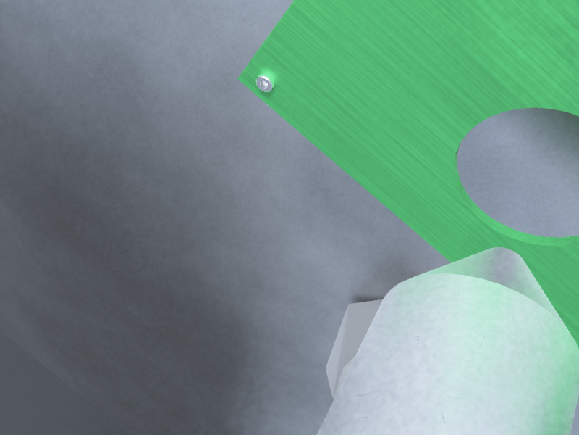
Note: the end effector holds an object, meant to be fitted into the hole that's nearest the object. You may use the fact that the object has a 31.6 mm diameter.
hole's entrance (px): (539, 181)
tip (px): (503, 263)
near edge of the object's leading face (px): (507, 248)
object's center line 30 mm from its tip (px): (453, 404)
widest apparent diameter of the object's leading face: 45 px
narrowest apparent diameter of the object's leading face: 30 px
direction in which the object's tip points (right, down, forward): [0.44, -0.64, 0.63]
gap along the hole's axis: 24.9 mm
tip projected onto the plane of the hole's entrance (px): (532, 176)
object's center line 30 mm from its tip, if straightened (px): (455, 405)

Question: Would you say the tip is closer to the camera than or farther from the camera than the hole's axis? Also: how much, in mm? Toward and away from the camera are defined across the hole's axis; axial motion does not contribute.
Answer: closer, 0.9 mm

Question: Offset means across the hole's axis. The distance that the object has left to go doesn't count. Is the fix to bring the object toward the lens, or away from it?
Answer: Away from the lens, 0.9 mm.

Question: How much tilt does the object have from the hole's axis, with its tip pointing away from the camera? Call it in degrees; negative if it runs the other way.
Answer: 0.3
